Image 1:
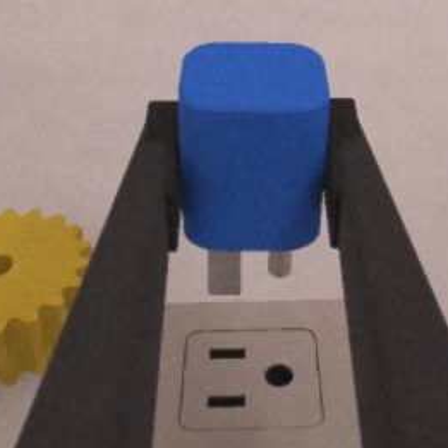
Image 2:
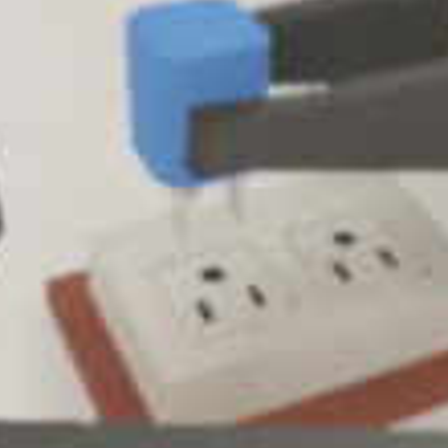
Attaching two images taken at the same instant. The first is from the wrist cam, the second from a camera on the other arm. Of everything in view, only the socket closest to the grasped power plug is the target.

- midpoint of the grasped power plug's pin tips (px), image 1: (250, 271)
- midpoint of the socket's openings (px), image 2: (222, 290)
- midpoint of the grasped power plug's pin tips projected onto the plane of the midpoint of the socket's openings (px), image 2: (199, 295)
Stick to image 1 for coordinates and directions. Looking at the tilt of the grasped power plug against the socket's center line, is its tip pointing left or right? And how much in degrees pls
left, 2°
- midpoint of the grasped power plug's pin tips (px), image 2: (199, 212)
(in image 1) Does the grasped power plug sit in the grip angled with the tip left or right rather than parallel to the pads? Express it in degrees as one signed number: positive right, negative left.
-2
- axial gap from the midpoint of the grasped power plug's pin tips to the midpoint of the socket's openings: 24 mm
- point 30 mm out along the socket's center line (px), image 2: (223, 184)
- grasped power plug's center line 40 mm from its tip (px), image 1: (253, 100)
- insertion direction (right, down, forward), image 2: [-0.07, 0.84, 0.53]
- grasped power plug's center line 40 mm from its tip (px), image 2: (196, 50)
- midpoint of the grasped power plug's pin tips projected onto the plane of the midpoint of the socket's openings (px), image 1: (252, 356)
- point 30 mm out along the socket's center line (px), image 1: (249, 267)
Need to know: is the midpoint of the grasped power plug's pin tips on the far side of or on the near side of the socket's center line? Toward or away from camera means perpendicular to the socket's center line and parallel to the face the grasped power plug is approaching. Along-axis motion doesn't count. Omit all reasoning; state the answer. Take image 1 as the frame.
far side
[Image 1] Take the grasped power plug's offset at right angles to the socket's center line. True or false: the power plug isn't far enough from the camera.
False
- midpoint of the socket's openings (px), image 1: (251, 376)
